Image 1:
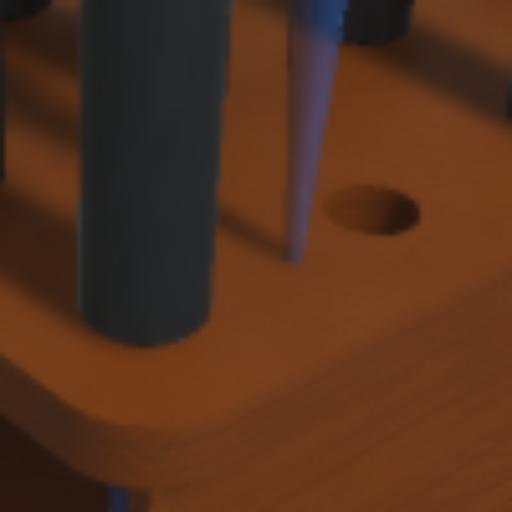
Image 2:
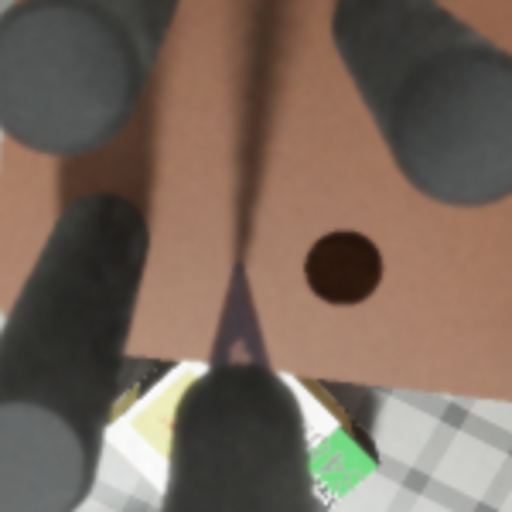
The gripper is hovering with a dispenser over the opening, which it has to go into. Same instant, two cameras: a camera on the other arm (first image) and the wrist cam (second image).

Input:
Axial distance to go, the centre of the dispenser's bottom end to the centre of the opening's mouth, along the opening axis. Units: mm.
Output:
0.1 mm
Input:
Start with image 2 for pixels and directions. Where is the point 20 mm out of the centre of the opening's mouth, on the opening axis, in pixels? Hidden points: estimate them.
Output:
[356, 315]
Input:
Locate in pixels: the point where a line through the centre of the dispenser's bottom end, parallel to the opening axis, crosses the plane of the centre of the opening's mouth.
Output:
[238, 268]
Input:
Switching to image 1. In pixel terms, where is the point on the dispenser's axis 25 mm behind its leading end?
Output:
[315, 19]
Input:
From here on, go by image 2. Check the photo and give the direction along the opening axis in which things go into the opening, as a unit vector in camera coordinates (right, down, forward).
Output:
[0.00, -0.24, 0.97]
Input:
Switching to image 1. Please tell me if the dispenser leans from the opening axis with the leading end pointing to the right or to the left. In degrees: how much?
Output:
0°
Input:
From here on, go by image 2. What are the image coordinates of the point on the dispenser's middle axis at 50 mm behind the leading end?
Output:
[238, 410]
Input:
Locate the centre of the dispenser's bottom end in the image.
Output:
[238, 268]
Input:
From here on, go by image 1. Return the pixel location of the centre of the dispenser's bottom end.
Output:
[292, 258]
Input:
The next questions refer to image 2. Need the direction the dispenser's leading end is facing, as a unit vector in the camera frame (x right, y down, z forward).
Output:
[0.00, -0.24, 0.97]
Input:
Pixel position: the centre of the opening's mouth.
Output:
[343, 268]
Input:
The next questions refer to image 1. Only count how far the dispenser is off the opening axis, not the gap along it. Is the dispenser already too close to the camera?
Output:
Yes
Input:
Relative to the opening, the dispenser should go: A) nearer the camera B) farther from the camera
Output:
B
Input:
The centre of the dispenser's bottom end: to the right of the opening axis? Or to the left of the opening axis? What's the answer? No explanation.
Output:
left
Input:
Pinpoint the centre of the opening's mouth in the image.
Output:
[372, 209]
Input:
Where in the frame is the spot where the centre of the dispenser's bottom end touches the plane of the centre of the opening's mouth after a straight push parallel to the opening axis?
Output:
[292, 259]
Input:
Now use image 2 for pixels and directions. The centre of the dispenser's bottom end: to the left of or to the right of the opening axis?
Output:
left
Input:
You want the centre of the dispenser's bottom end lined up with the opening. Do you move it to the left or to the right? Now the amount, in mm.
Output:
right, 13.1 mm
